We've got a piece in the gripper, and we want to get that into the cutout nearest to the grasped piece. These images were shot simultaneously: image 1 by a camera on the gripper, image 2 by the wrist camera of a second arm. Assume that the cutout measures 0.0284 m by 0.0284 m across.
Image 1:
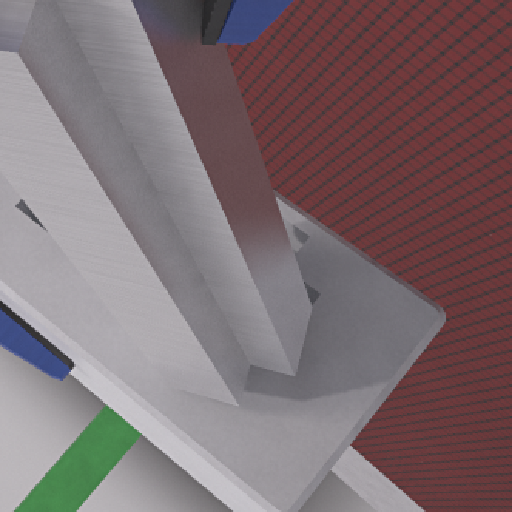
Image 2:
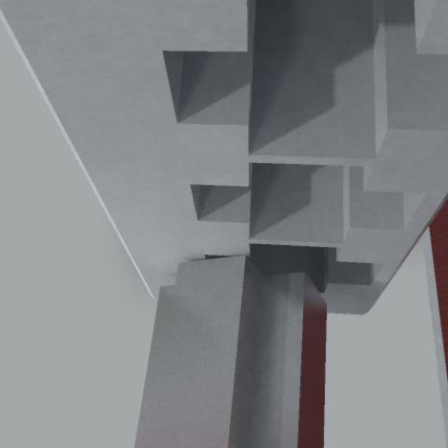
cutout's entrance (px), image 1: (227, 273)
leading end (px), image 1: (223, 321)
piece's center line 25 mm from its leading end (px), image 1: (197, 273)
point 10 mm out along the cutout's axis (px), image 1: (229, 259)
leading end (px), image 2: (242, 295)
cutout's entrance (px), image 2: (290, 270)
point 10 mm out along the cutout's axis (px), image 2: (289, 329)
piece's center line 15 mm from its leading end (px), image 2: (234, 377)
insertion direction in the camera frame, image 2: [0.09, -0.93, 0.36]
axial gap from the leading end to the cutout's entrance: 4 mm
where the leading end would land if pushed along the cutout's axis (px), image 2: (243, 275)
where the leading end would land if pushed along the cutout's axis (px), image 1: (223, 325)
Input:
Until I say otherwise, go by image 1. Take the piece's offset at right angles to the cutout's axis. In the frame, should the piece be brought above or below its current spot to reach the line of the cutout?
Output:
Above
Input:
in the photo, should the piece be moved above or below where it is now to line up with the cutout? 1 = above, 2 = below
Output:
1
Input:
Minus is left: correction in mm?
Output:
2 mm
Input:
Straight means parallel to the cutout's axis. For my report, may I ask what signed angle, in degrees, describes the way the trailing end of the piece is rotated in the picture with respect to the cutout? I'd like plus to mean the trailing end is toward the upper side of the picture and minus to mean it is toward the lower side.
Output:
+7°
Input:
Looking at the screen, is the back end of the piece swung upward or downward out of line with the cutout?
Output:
upward
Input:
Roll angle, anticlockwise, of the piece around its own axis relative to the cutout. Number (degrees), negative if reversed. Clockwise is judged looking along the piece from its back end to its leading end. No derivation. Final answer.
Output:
22
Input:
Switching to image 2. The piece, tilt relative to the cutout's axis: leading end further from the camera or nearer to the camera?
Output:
further
